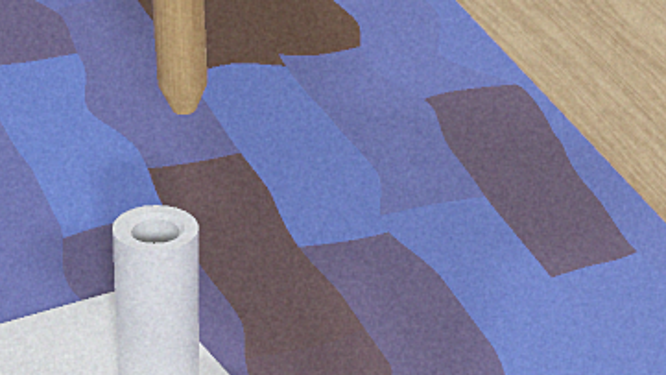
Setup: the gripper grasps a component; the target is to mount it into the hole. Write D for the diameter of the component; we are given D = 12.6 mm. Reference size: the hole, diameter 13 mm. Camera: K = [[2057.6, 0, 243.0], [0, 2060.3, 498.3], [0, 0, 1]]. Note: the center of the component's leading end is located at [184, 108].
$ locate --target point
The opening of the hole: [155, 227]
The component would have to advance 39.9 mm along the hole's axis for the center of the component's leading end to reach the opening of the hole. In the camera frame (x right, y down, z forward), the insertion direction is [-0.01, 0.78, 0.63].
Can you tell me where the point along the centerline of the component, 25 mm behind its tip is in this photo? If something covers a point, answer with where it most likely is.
[178, 18]
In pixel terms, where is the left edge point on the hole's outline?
[131, 227]
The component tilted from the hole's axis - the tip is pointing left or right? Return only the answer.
Right
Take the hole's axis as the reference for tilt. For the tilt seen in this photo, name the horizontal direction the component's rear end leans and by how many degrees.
Left, 3°
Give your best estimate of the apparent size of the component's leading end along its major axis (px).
25 px
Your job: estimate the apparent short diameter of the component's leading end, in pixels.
13 px
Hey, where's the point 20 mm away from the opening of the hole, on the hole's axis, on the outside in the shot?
[154, 161]
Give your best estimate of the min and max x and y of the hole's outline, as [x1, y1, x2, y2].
[131, 215, 179, 240]
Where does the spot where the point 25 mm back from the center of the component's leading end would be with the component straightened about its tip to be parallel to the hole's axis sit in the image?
[183, 16]
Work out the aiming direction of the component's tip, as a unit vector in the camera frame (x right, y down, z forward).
[0.03, 0.75, 0.67]
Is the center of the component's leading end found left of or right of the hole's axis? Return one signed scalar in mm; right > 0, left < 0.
8
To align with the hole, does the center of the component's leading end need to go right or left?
Left
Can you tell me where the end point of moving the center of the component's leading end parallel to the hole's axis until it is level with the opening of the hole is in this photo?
[185, 244]
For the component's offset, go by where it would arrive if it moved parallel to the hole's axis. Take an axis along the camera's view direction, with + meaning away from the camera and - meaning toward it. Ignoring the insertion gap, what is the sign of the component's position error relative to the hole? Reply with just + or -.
-
